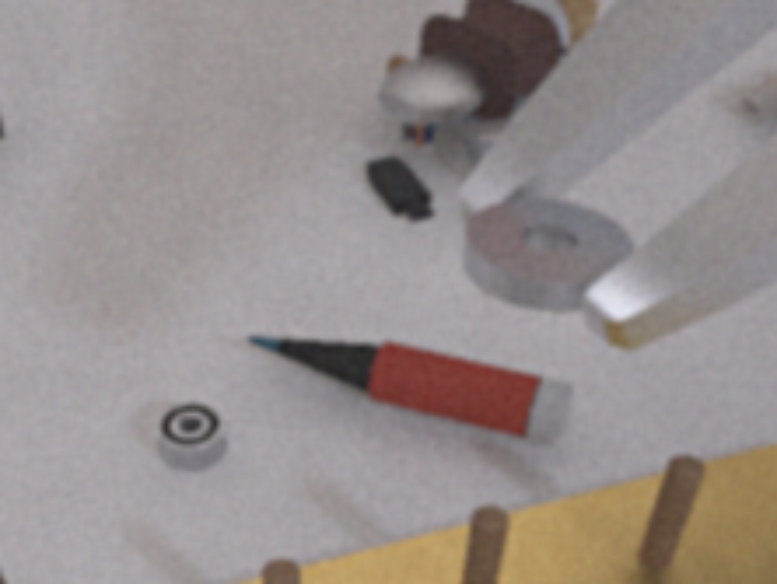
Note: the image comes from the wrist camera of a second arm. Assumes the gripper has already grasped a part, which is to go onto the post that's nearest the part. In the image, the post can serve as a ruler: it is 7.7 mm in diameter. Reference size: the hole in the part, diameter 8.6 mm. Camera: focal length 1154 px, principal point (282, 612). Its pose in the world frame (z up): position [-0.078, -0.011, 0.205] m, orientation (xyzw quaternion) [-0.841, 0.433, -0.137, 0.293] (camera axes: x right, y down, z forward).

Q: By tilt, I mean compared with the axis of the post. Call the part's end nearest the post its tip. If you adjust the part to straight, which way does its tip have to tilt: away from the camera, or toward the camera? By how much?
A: Away from the camera, 6 degrees
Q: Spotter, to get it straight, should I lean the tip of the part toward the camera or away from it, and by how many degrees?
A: Away from the camera, 6°
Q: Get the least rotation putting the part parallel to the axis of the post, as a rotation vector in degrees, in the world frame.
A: [1, -6, 0]
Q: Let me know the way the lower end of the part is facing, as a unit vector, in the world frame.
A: [-0.11, -0.01, -0.99]
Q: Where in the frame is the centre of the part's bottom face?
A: (542, 268)
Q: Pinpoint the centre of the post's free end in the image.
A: (491, 513)
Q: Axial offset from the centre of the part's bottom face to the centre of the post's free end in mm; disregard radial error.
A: 57.3 mm
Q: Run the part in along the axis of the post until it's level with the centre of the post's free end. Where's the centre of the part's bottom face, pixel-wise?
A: (498, 513)
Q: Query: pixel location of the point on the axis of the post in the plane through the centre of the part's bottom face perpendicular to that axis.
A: (534, 268)
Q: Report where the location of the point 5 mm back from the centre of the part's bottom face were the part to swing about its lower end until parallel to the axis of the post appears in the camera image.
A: (547, 241)
